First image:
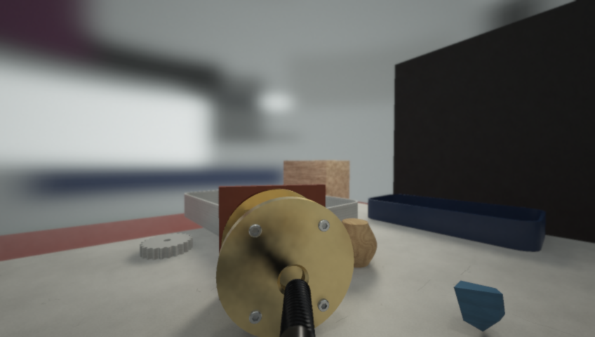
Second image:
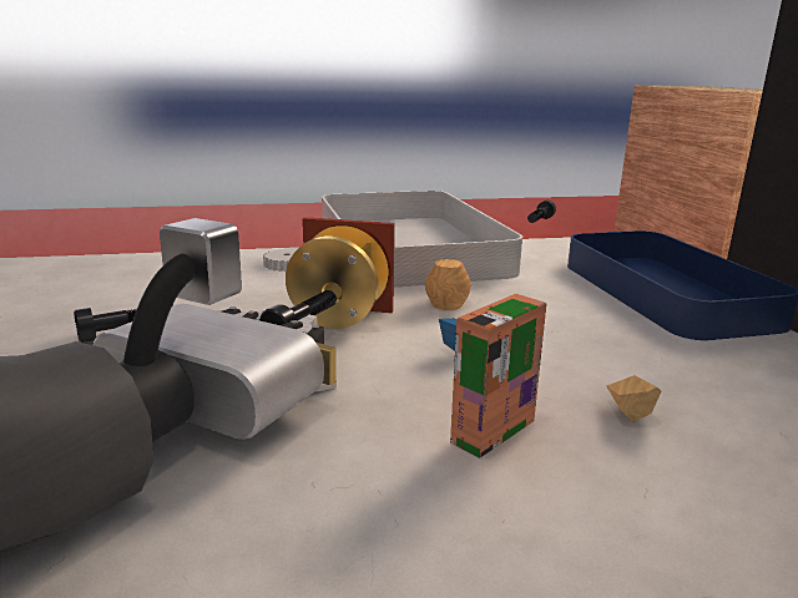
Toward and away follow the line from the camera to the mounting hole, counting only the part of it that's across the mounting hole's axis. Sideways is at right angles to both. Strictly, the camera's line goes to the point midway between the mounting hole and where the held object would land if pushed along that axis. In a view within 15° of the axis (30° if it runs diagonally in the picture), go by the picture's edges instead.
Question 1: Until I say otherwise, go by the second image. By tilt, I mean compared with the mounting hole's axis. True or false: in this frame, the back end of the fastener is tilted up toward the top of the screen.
True
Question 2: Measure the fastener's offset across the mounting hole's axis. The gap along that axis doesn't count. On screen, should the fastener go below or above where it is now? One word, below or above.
above
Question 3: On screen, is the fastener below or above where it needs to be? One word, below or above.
below
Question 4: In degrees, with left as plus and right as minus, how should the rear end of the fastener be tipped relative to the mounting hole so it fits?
-15.1°
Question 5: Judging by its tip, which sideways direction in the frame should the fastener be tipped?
Left
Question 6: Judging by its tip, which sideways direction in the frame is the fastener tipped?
Right
